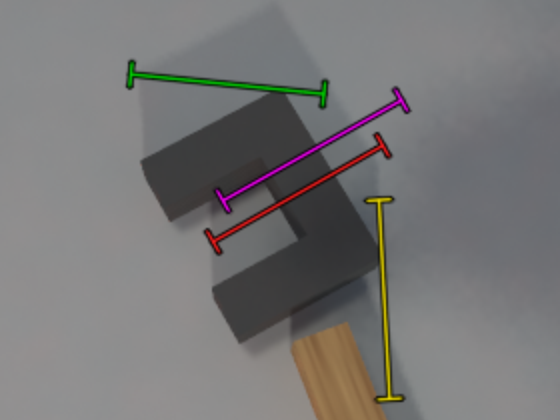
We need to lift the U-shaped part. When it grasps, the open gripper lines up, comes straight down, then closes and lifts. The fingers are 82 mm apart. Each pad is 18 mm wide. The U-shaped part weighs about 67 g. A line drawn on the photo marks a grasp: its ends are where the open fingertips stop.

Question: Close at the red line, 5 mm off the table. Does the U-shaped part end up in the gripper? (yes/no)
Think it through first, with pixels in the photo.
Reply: Open fingertips: (213, 241) and (382, 145)
Way in: clear.
The fingers overlap it by 16 mm from their tips.
Width at the pads: 21 mm
Once gripped, the pads press on it head-on.
Weight: about 67 g
Center of mass: (270, 210), 17 mm horizontally from the middle of where it's gripped
The pads can hold that.
Answer: yes
